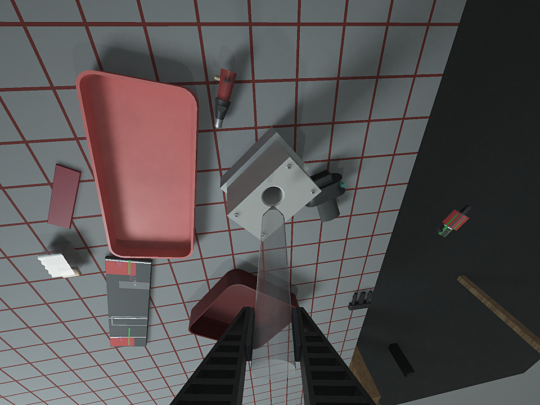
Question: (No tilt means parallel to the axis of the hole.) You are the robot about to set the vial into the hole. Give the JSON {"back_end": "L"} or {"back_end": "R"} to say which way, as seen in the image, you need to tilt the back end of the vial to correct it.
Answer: {"back_end": "R"}
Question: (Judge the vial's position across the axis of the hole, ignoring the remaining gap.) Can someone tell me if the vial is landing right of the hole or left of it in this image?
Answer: It's landing left of it.
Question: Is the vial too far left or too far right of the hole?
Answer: left
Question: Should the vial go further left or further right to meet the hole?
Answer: right
